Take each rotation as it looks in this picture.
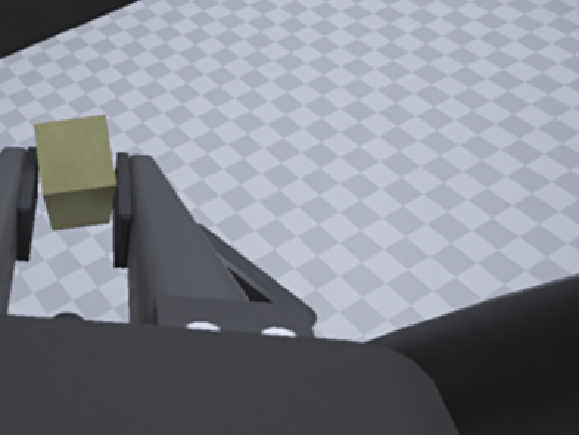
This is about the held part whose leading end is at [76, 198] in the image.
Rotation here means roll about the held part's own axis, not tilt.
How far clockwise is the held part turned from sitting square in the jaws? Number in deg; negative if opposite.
-11.2
